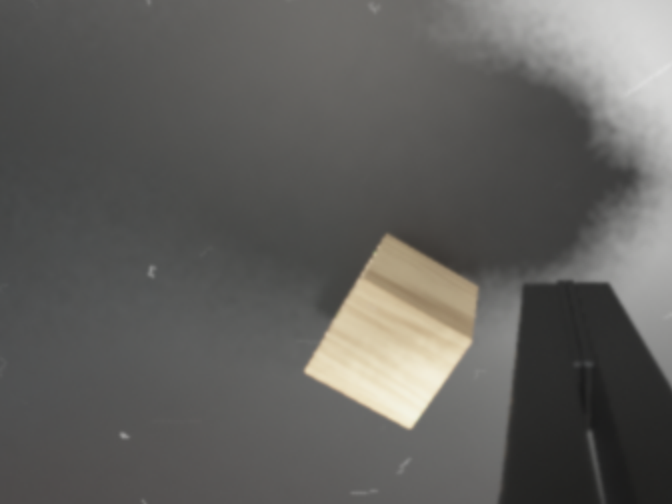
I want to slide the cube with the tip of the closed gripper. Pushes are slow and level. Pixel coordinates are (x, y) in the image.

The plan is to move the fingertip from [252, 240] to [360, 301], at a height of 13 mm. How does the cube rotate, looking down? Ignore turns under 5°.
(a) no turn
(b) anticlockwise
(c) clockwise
a
